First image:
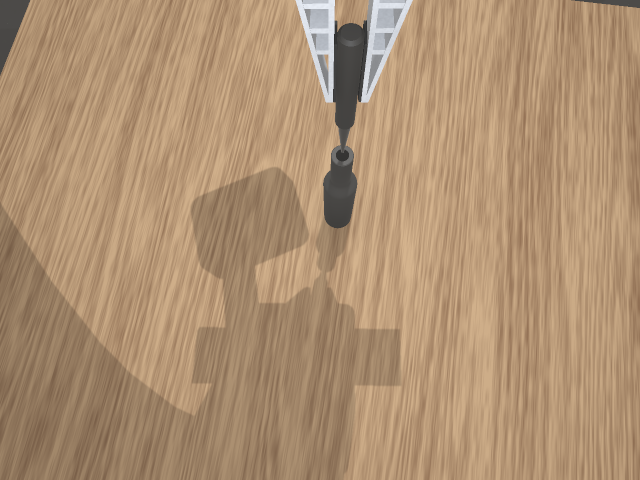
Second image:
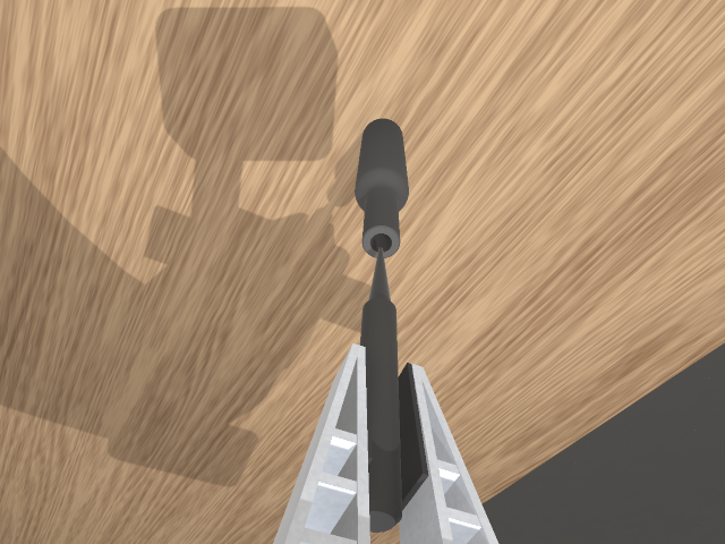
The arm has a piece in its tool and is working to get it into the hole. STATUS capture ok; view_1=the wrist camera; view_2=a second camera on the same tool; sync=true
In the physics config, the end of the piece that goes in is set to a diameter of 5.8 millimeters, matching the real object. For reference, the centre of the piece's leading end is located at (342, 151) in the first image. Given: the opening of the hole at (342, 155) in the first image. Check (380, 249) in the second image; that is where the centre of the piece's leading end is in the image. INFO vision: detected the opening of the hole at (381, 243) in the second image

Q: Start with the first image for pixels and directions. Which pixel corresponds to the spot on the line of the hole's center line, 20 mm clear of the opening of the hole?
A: (344, 134)
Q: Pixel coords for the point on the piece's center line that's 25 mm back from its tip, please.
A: (344, 124)
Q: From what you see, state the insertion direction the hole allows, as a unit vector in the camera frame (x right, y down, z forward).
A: [0.02, 0.23, 0.97]
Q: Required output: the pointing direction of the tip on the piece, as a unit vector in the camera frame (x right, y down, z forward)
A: [0.02, 0.23, 0.97]
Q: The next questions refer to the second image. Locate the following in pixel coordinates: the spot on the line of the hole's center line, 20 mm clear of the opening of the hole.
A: (380, 283)
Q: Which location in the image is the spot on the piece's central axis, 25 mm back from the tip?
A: (379, 304)
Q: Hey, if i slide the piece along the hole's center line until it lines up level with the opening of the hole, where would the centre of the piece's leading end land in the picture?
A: (380, 242)
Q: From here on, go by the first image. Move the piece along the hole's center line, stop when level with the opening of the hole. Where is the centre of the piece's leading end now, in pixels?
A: (342, 155)
